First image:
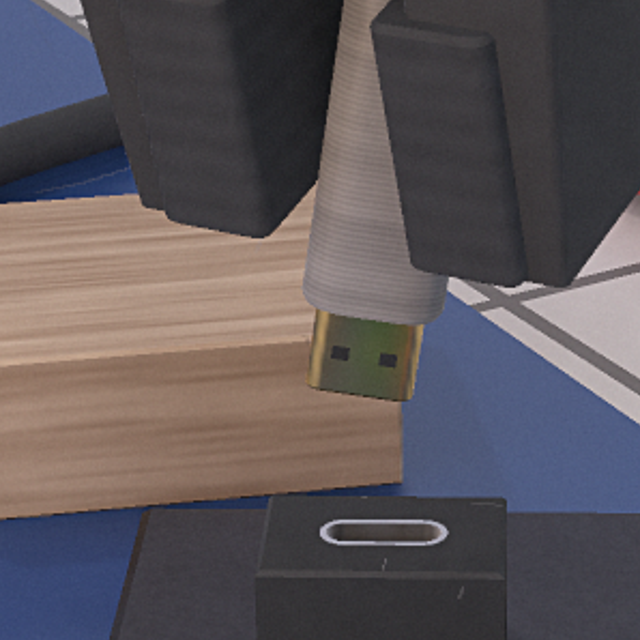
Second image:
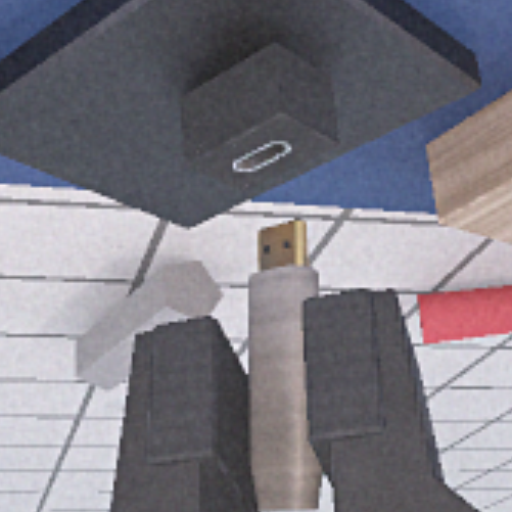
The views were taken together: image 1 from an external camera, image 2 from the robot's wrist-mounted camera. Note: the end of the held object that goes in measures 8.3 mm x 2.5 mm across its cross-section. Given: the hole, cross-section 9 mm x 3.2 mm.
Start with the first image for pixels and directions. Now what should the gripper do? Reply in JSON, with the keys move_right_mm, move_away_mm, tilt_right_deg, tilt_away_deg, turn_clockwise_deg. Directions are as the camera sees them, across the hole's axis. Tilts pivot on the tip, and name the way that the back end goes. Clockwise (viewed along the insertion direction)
{"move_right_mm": 1.7, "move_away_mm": -1.1, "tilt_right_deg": -9, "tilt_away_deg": -4, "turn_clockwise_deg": 1}
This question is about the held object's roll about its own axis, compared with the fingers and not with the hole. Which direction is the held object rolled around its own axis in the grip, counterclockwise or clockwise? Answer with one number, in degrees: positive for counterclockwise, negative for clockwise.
27
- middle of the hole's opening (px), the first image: (383, 532)
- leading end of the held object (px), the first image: (358, 391)
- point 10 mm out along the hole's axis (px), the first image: (381, 416)
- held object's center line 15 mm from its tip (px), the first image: (387, 206)
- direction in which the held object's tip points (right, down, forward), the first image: [-0.15, 0.93, 0.33]
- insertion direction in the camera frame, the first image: [0.00, 0.91, 0.41]
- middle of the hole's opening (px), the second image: (261, 156)
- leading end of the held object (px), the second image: (281, 225)
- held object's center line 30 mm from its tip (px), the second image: (286, 438)
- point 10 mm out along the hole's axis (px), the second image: (266, 217)
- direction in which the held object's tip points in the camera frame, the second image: [0.00, -0.97, 0.24]
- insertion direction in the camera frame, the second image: [-0.05, -0.92, 0.39]
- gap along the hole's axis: 11.7 mm
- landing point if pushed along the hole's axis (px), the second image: (274, 154)
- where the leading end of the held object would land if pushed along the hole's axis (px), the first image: (361, 526)
